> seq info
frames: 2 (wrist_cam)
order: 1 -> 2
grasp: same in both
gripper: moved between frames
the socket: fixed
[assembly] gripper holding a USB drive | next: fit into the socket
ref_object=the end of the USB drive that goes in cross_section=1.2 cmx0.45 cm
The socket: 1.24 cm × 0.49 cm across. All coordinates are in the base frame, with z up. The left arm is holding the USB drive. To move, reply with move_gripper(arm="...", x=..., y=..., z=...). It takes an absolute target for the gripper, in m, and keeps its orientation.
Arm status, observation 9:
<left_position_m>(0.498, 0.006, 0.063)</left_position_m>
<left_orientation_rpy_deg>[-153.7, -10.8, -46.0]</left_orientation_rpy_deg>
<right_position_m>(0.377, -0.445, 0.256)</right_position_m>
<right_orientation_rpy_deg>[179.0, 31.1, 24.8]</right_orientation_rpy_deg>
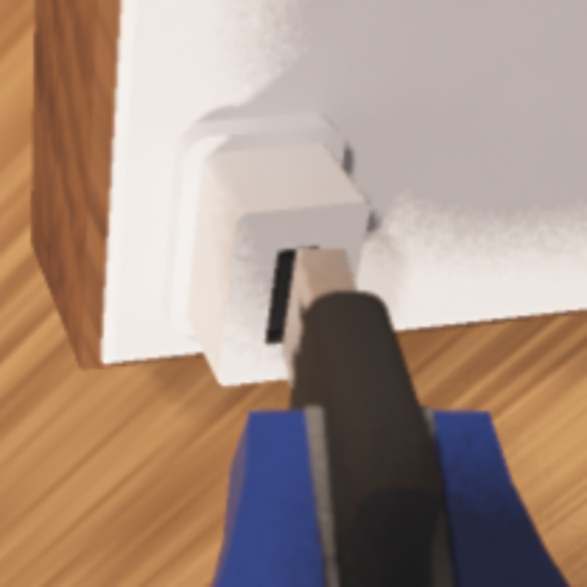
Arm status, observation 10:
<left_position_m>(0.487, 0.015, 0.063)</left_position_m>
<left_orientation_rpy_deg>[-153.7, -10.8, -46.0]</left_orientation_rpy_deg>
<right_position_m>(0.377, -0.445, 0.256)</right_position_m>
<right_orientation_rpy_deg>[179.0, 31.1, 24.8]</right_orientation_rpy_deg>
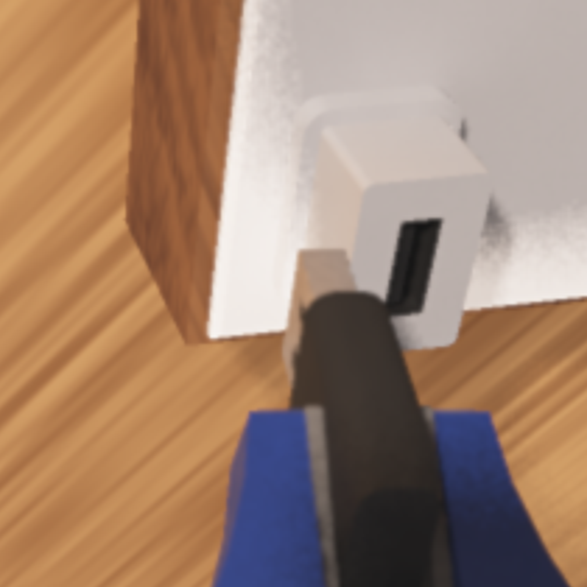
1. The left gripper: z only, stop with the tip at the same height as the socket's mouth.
move_gripper(arm="left", x=0.487, y=0.015, z=0.045)
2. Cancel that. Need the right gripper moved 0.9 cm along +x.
move_gripper(arm="right", x=0.386, y=-0.445, z=0.256)
